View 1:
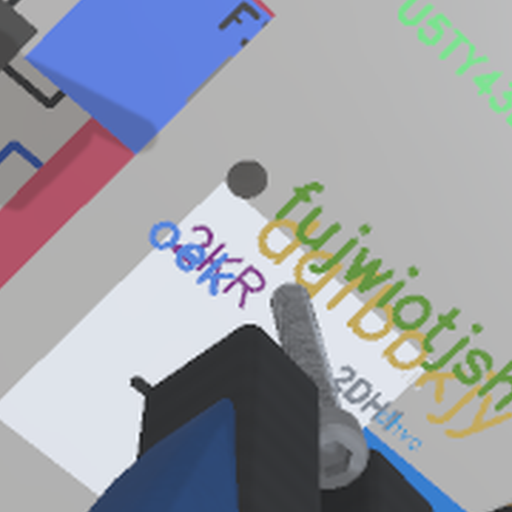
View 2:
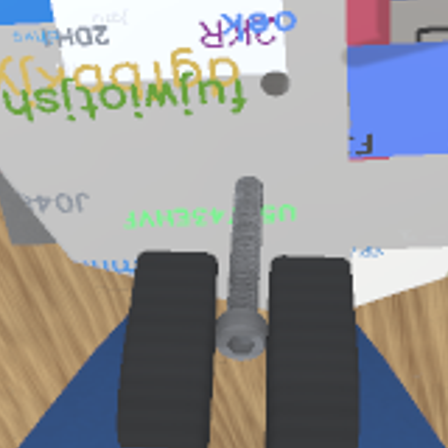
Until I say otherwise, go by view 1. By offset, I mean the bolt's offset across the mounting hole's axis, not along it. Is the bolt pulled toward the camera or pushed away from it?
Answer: pushed
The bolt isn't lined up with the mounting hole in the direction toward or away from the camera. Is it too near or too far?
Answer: Too far
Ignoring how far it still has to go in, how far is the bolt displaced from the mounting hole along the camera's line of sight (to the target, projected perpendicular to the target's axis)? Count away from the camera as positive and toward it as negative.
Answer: +2.3 mm
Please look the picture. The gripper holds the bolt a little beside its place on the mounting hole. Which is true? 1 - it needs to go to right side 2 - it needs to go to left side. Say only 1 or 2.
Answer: 2
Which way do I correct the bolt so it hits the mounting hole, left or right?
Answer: left
